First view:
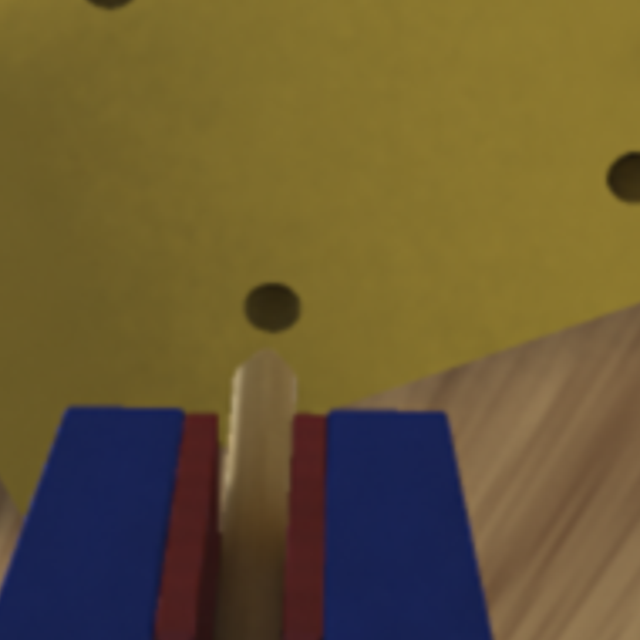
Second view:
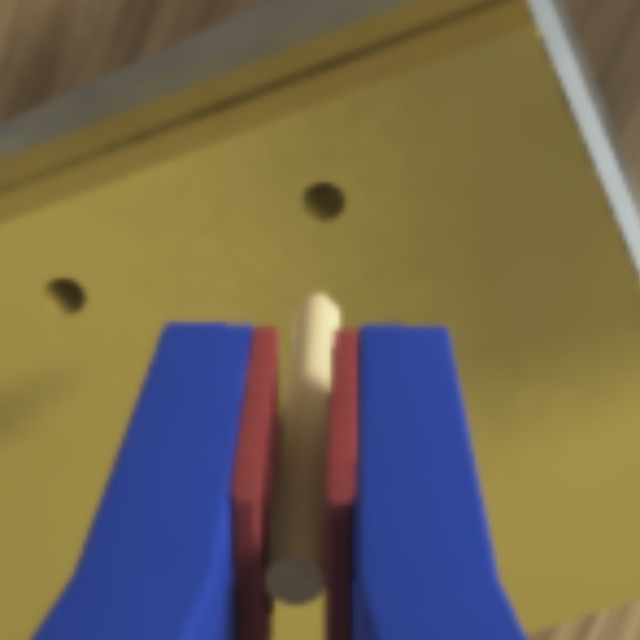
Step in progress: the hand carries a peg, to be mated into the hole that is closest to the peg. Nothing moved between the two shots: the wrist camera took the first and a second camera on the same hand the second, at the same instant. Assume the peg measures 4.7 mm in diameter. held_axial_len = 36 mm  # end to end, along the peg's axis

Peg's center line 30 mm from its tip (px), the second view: (299, 518)
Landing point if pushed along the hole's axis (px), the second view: (322, 232)
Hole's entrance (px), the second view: (323, 202)
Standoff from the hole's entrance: 12.8 mm
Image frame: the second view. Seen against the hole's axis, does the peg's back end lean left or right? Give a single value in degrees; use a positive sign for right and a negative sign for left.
-1
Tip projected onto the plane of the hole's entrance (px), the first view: (273, 267)
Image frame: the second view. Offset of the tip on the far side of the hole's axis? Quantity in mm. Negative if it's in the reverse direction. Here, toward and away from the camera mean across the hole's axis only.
4.0
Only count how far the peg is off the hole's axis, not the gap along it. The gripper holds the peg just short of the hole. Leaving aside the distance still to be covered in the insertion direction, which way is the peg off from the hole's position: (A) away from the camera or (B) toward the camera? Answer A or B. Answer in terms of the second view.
A
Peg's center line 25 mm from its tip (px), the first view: (252, 602)
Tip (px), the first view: (266, 359)
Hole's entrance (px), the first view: (272, 307)
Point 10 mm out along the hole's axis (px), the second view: (319, 252)
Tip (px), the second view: (318, 300)
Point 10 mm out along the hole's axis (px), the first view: (267, 380)
